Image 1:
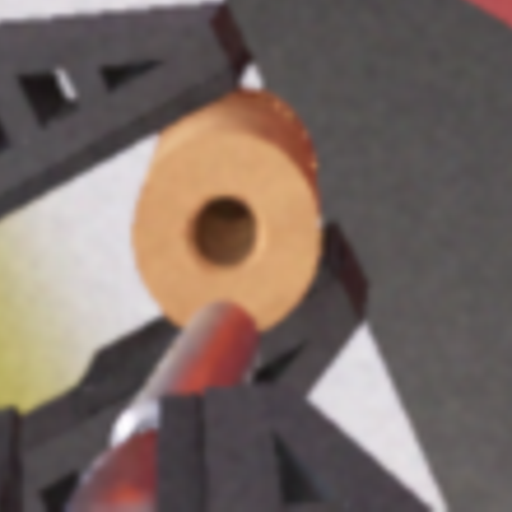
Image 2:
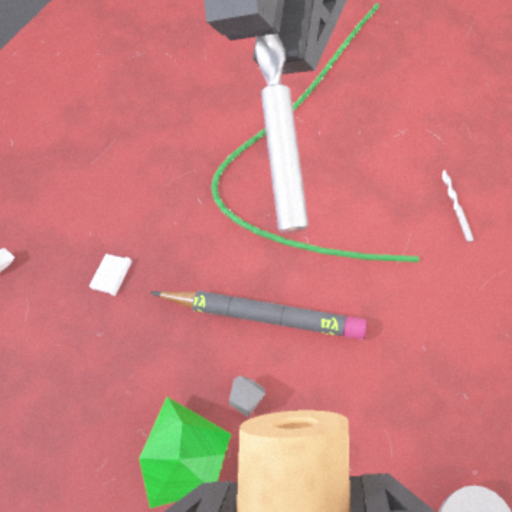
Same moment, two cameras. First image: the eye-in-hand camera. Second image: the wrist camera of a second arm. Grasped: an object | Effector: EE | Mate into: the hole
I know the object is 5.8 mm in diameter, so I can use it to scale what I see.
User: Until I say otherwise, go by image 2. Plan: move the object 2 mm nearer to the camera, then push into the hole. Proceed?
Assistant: Not yet. Swing the object's back end 8° to the right, pivoting on its leading end. Then make that move, and guide it straight in.
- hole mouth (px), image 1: (225, 233)
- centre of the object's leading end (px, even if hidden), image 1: (224, 341)
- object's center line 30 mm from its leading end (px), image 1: (152, 468)
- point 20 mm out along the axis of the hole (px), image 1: (214, 305)
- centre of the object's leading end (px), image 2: (294, 231)
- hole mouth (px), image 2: (294, 422)
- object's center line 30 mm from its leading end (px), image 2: (274, 82)
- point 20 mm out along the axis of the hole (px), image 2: (296, 299)
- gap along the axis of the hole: 32 mm
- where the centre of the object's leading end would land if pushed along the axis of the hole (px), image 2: (292, 420)
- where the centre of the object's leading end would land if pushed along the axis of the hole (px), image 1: (239, 217)
